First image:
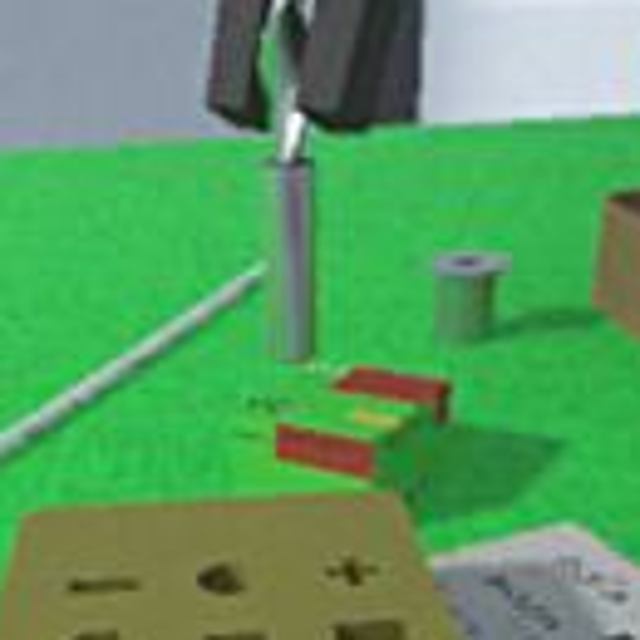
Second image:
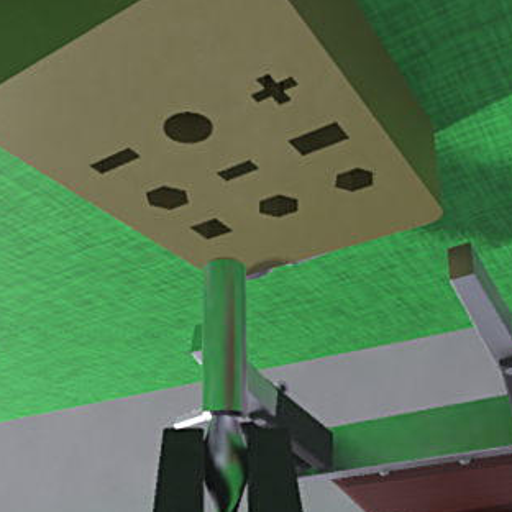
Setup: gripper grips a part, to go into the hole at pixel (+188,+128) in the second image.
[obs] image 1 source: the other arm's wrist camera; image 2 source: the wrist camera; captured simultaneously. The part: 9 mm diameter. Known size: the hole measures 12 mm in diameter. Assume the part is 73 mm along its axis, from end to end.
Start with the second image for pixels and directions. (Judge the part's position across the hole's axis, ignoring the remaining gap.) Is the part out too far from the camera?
No
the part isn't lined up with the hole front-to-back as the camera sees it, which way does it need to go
back, away from the camera
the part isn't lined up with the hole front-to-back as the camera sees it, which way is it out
forward, toward the camera
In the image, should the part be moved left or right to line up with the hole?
Left
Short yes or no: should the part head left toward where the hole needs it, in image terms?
Yes
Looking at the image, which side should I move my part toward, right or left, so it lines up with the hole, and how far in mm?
Left, 7.9 mm
